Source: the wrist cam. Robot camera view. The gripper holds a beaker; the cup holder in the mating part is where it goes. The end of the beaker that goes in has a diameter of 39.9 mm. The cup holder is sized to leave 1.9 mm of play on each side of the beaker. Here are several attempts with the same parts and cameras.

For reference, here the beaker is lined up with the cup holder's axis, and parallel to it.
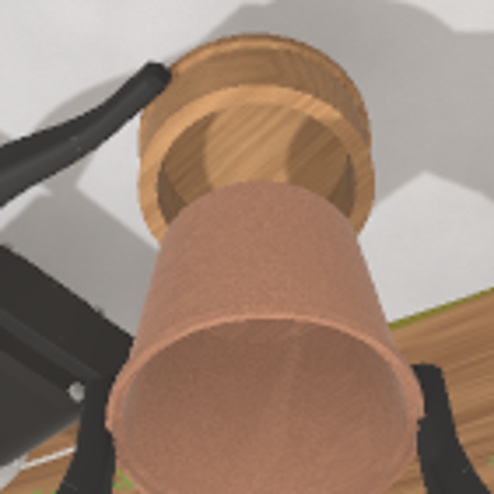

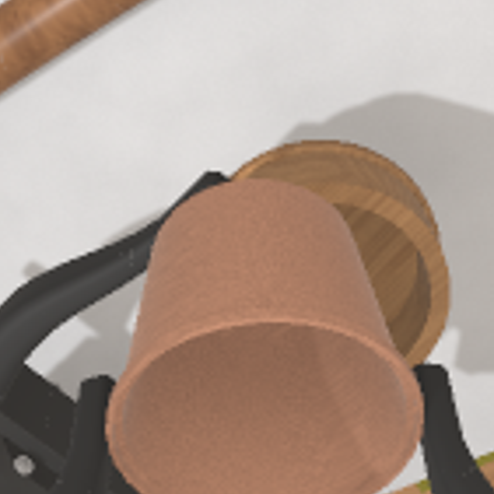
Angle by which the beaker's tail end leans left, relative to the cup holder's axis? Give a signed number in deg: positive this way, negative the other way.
-1
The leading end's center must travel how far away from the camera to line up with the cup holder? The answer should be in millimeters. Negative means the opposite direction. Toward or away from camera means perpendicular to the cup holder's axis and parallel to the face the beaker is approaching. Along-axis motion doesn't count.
12
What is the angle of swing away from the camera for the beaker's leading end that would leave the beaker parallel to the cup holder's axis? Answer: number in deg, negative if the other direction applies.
14
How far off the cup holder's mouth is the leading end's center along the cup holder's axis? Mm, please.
5 mm

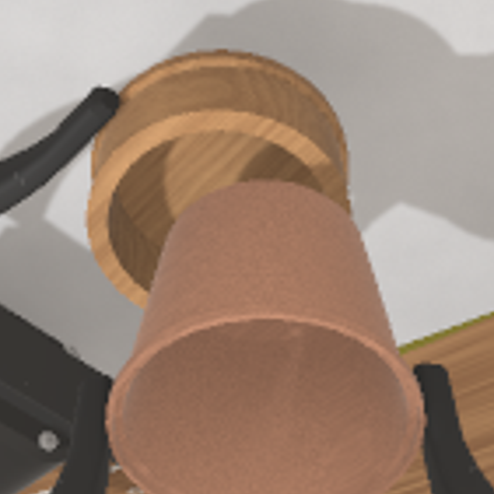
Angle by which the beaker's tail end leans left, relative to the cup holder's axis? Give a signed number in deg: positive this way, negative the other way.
1
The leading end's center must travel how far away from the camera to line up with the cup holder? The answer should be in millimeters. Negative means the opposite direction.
-6
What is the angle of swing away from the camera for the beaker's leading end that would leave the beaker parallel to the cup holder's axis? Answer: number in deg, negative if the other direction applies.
0
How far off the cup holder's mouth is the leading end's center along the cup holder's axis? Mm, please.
4 mm

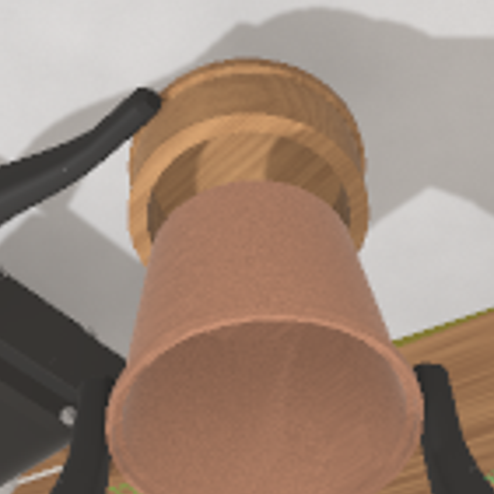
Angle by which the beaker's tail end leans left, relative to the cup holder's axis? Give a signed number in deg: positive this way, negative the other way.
-2
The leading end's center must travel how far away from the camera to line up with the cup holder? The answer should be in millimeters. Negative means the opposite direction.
3
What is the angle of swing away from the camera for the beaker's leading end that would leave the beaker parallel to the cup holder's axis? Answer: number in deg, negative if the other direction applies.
1
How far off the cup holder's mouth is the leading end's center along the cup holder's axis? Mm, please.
20 mm
